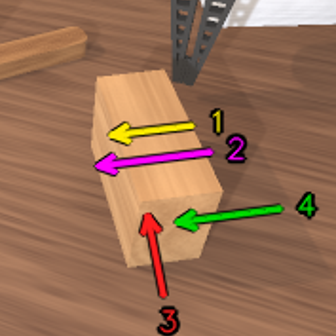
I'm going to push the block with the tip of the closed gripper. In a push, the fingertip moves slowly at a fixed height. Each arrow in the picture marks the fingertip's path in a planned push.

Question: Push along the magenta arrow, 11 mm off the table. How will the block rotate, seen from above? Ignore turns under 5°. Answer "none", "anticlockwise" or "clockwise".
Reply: anticlockwise
